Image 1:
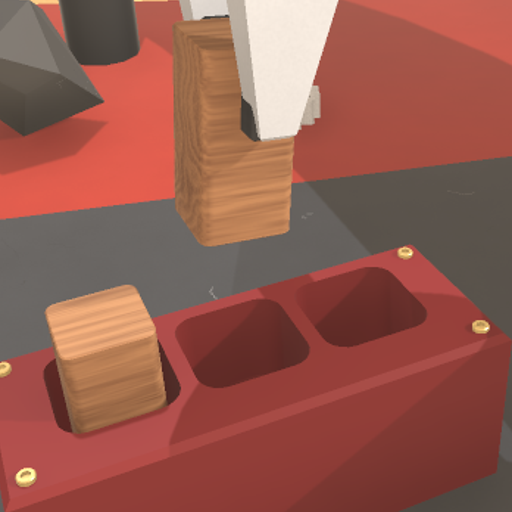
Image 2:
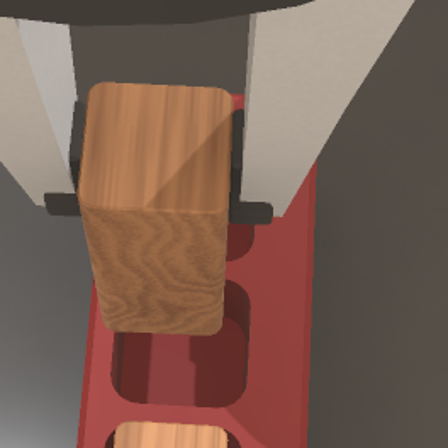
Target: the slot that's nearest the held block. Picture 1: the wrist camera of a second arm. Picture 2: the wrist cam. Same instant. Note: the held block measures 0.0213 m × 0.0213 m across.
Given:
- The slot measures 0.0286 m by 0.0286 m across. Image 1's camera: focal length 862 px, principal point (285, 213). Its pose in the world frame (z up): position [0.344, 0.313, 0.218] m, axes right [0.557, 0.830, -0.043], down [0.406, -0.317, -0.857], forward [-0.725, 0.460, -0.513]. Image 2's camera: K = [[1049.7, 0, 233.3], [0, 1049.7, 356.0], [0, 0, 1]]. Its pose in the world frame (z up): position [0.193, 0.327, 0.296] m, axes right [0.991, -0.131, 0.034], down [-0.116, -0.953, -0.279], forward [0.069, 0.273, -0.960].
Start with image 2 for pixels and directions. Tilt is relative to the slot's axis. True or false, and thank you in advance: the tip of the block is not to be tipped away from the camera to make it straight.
False
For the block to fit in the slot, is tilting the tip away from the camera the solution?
Yes
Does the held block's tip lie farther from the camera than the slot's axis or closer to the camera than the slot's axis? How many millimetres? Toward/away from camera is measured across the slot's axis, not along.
1 mm farther
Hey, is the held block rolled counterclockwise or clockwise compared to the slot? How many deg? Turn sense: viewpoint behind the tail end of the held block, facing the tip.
0.9° counterclockwise
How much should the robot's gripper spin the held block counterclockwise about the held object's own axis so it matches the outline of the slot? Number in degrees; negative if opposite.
-0.9
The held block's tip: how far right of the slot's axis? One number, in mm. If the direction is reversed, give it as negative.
-2
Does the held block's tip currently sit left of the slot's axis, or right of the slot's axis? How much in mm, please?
2 mm left
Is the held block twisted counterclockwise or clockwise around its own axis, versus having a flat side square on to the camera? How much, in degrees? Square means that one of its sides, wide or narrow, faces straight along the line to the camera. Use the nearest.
6.6° clockwise
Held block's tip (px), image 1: (231, 218)
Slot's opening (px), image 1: (241, 340)
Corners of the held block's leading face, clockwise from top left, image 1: (172, 205), (256, 191), (292, 233), (202, 249)
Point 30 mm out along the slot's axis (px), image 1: (232, 237)
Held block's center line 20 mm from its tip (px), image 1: (232, 137)
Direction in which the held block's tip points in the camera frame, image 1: [-0.05, 0.88, 0.47]
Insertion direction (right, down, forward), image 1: [0.04, 0.86, 0.51]
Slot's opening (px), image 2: (181, 339)
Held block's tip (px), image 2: (165, 280)
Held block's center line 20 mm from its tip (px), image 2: (161, 226)
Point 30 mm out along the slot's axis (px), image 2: (179, 292)
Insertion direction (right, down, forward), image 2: [-0.03, 0.28, 0.96]
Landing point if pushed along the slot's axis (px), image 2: (169, 335)
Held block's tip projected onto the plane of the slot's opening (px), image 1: (241, 333)
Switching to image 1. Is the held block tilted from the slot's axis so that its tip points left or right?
Left
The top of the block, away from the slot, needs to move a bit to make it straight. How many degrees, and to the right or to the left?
5.5° to the left
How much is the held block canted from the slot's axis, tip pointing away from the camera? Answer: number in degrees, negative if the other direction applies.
-2.1
